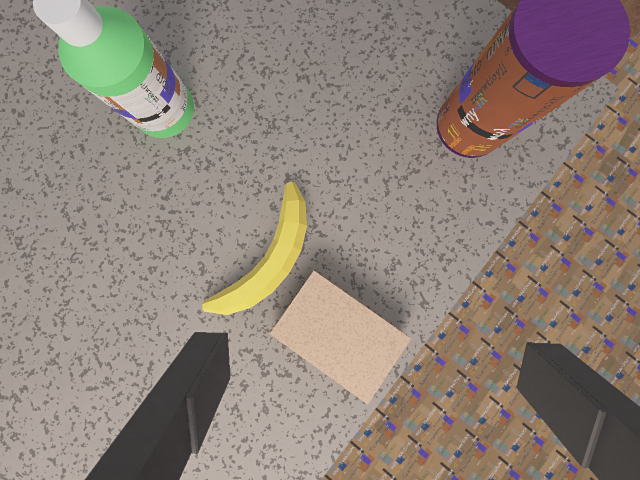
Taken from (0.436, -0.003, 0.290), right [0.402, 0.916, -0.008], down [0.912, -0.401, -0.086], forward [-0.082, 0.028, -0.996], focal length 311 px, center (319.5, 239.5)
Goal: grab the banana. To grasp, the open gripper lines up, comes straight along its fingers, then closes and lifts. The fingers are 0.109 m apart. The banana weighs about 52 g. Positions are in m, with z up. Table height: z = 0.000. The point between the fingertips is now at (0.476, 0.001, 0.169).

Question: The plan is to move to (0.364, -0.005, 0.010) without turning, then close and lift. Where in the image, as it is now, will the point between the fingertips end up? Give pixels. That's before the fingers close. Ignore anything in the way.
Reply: (288, 195)

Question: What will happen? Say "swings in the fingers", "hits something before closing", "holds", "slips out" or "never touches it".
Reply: holds
